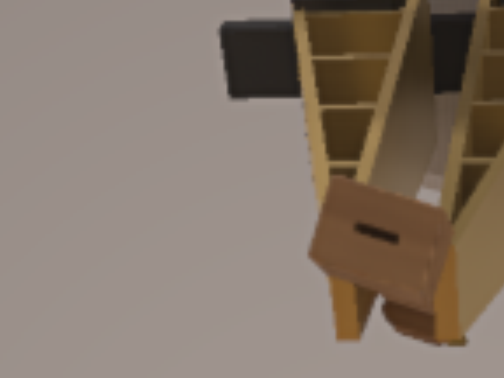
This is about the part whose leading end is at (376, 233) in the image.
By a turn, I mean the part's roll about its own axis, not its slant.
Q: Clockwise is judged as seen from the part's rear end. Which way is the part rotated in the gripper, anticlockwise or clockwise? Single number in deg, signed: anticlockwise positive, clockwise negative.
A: 17.5
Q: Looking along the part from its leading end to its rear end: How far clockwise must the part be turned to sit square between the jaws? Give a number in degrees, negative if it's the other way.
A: -17.5
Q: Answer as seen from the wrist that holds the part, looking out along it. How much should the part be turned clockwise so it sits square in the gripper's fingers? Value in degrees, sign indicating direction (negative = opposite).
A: 17.5
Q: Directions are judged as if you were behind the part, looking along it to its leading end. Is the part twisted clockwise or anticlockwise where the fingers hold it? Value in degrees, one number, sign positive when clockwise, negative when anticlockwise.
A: -17.5
